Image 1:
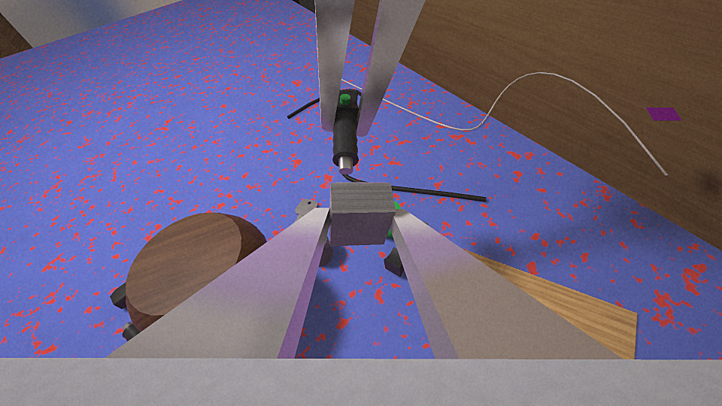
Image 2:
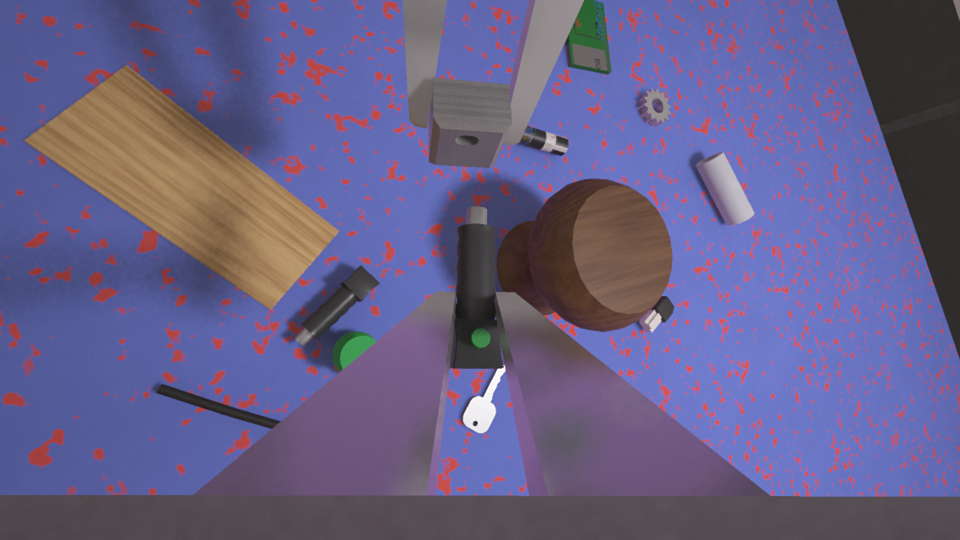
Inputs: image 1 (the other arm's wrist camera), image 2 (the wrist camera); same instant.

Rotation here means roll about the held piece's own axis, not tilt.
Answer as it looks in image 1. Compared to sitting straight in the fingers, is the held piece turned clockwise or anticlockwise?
anticlockwise
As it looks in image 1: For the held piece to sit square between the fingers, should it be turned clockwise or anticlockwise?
clockwise
